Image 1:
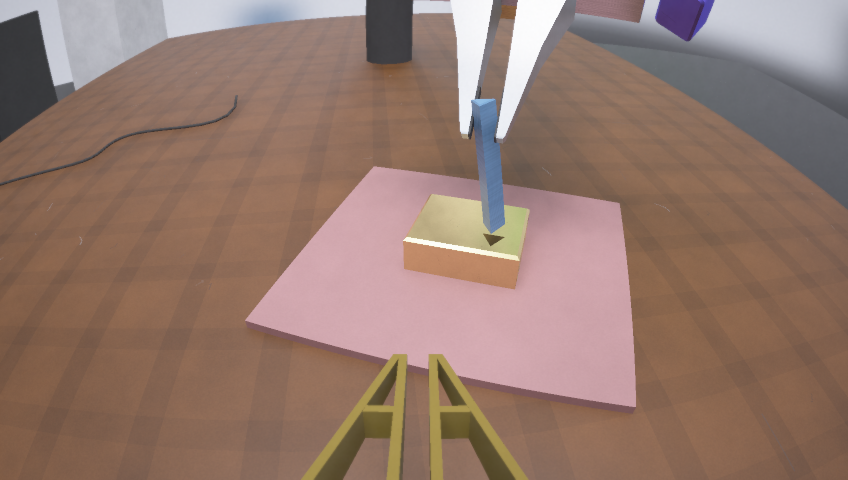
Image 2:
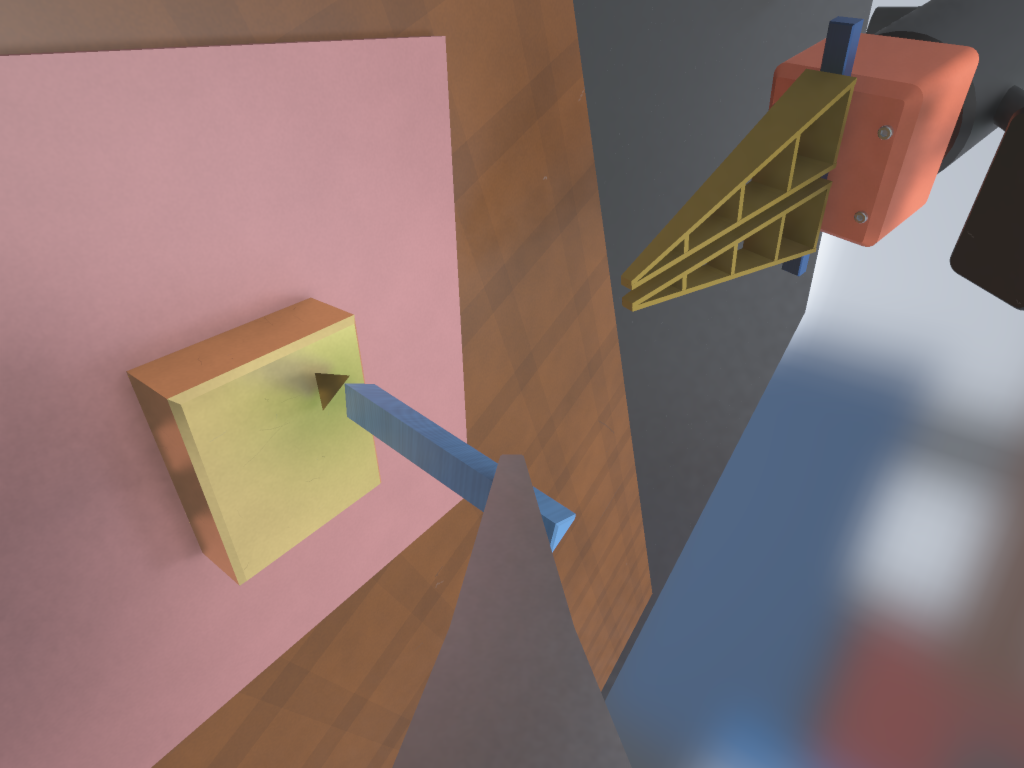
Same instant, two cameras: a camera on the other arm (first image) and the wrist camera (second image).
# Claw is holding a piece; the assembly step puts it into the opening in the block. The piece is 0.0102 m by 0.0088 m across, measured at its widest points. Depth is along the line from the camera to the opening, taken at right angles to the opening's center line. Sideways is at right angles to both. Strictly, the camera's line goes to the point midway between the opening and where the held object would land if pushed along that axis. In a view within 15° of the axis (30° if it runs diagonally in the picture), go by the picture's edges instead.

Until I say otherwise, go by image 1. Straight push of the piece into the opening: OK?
No. Tilt the piece's rear end 9° to the right, pivoting on its tip. Move the piece 1.6 mm further from the camera. Then slide it straight in.
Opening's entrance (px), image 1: (492, 238)
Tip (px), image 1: (493, 228)
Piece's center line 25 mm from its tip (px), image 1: (489, 178)
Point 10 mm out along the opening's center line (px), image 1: (494, 220)
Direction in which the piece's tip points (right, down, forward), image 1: [0.14, 0.83, 0.53]
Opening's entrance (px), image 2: (329, 386)
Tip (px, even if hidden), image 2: (354, 393)
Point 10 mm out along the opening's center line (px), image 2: (357, 400)
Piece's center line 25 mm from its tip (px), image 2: (431, 445)
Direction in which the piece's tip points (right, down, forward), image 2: [-0.79, -0.45, 0.42]
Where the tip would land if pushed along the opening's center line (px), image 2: (335, 384)
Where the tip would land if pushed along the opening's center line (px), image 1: (491, 240)
